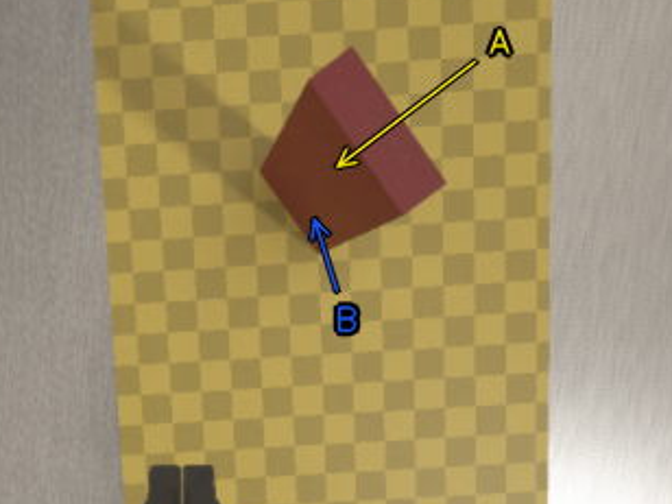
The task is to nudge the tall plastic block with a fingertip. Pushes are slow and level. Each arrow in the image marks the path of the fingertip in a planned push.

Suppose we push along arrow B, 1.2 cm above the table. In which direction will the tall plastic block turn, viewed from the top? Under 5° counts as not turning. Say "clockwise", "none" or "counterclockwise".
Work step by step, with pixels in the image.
The push goes from (336, 291) to (314, 220).
In the image, it goes mostly up.
The center of mass is at (331, 176). Projected to the push's height, it's at (307, 198).
The push's line passes through the center of mass.
Pushing up, through the center of mass, slides it with almost no turn.
Answer: none
